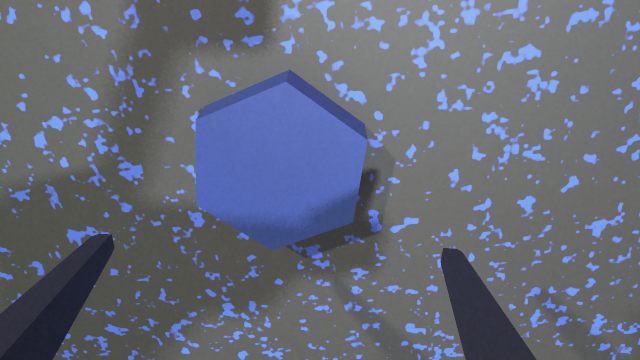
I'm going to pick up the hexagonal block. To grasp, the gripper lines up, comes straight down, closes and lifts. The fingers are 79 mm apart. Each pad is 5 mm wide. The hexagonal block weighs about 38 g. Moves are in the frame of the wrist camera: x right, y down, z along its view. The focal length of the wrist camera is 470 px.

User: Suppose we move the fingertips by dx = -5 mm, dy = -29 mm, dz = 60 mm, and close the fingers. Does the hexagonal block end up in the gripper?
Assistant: Yes

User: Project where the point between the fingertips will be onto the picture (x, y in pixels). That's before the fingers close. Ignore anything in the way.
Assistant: [278, 146]

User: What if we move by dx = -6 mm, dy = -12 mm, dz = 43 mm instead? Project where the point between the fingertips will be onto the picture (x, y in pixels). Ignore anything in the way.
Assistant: [270, 192]

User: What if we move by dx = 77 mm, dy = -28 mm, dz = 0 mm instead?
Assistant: [596, 132]

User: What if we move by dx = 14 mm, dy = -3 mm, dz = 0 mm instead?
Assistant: [333, 235]

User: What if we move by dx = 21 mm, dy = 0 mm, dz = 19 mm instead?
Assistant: [359, 238]
